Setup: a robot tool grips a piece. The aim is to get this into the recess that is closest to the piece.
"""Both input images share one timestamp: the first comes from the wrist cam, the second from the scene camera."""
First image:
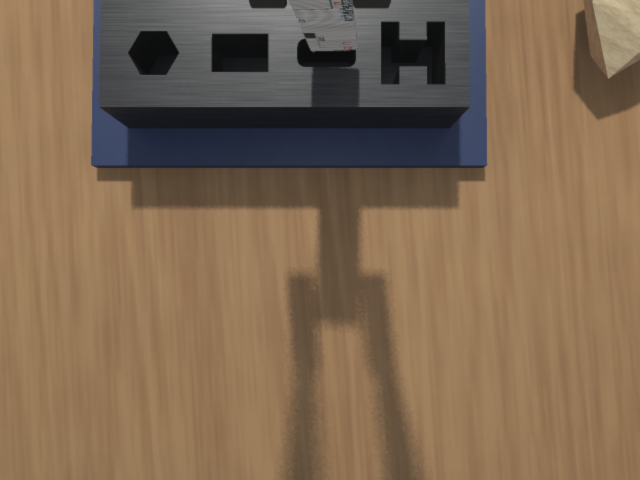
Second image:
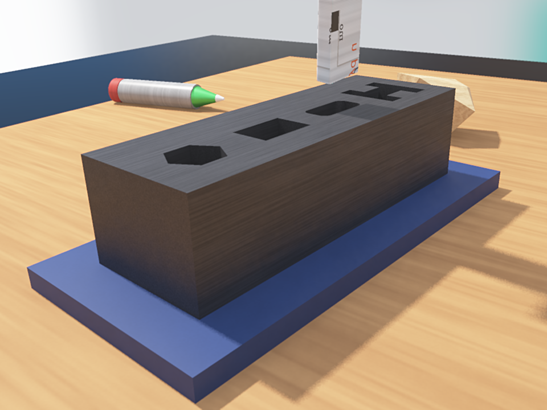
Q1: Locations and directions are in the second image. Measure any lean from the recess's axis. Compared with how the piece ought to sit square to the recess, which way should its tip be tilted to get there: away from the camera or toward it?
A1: Toward it

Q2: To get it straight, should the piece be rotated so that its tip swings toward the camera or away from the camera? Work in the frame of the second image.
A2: Toward the camera

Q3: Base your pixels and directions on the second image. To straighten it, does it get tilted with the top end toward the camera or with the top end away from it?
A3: Top away

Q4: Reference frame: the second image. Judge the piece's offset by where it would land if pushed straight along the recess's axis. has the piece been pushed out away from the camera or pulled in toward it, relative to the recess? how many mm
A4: pushed out away from the camera, 2.3 mm

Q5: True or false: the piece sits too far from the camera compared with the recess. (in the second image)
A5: True

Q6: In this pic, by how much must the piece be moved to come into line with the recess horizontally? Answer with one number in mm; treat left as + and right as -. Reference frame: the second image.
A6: +1.6 mm

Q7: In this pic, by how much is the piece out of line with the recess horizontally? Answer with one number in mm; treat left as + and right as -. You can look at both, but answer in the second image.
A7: -1.6 mm

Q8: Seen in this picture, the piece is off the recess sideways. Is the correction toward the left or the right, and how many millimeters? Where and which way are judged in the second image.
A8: Toward the left, 1.6 mm
